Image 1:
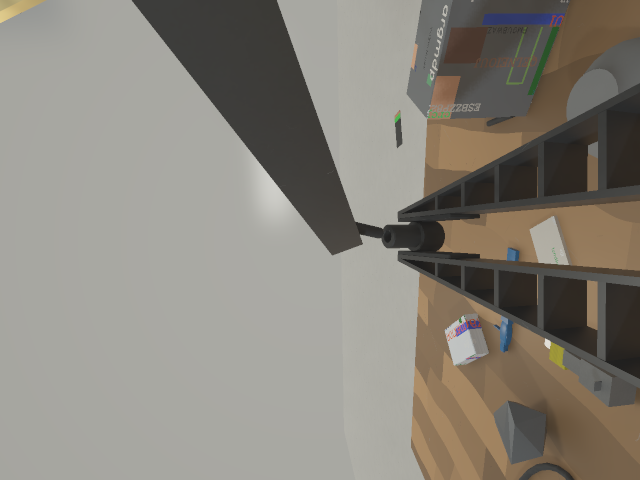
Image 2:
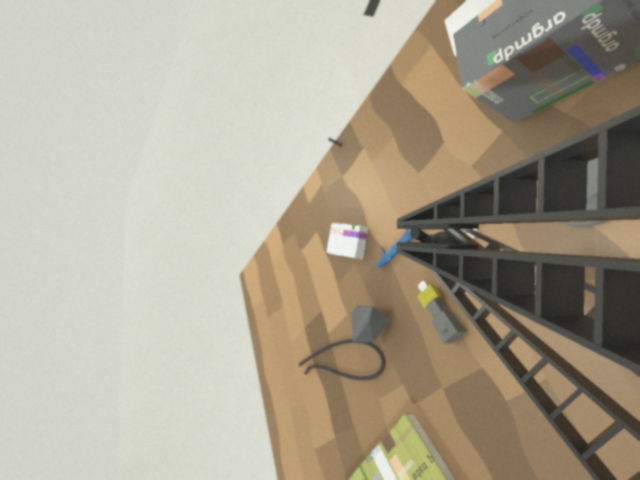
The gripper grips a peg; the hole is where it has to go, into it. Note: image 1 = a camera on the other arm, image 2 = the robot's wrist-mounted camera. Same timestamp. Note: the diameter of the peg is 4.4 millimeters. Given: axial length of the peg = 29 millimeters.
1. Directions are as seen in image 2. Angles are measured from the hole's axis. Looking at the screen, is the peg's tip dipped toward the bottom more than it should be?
Yes
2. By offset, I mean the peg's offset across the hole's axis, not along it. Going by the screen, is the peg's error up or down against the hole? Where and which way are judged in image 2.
The error is up on the screen.
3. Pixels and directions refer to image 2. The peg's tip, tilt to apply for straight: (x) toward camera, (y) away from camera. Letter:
x
